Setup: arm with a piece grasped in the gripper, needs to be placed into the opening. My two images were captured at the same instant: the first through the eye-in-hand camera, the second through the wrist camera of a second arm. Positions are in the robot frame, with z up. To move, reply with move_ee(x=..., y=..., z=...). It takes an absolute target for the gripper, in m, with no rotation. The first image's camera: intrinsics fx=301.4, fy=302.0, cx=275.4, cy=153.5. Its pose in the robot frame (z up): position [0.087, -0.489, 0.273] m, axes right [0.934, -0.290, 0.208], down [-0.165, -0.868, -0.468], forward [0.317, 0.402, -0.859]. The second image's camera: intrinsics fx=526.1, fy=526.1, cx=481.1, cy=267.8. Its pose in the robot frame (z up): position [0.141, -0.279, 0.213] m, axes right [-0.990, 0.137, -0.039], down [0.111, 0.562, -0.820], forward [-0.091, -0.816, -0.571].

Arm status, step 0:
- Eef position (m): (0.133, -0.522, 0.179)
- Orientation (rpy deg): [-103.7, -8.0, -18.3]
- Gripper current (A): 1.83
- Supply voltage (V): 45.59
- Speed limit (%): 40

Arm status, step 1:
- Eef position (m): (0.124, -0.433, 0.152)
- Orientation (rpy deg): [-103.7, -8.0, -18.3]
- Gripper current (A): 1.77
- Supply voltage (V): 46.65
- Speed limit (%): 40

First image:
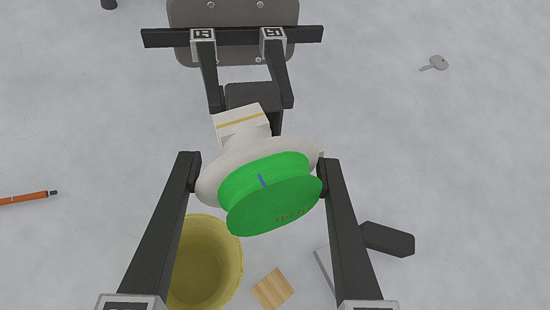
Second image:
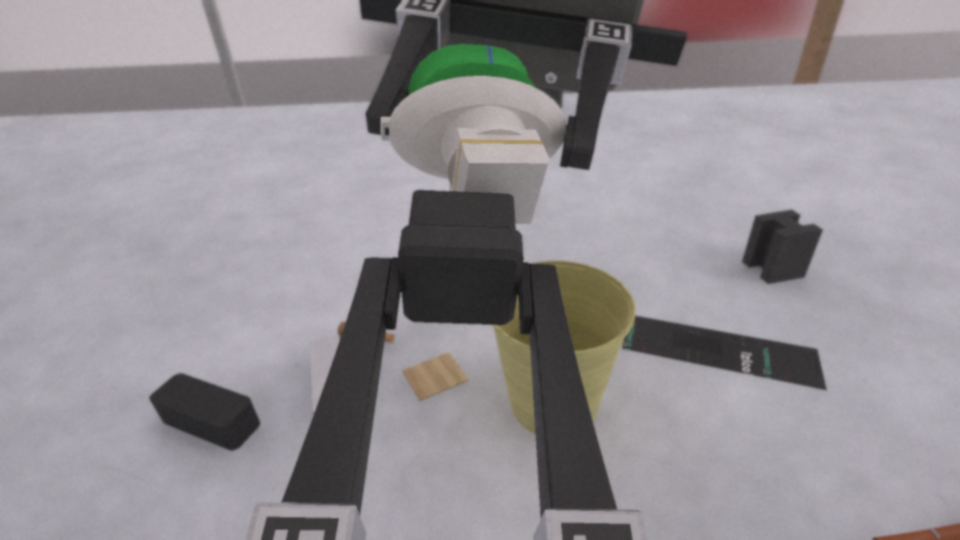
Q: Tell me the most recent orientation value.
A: [-103.7, -8.0, -18.3]

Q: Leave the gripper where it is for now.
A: move_ee(x=0.124, y=-0.433, z=0.152)

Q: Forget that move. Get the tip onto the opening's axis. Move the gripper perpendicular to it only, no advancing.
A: move_ee(x=0.135, y=-0.437, z=0.144)
